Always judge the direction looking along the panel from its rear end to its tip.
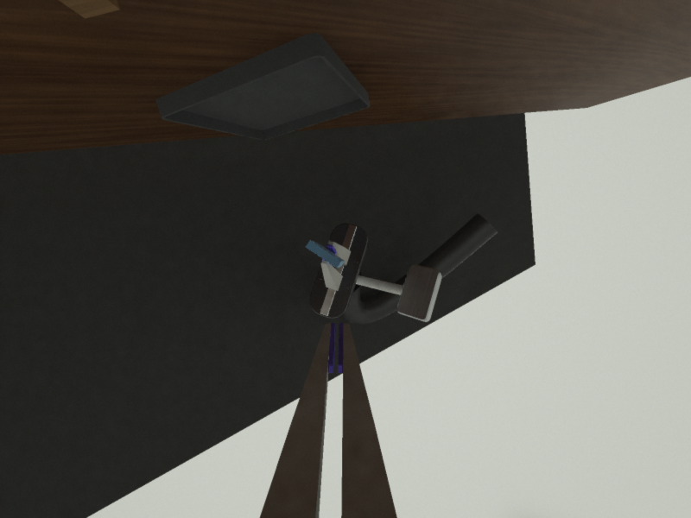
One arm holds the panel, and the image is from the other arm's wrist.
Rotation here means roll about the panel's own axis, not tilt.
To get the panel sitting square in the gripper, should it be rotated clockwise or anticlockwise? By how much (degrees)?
clockwise, 16.1°
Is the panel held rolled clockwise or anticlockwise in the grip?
anticlockwise
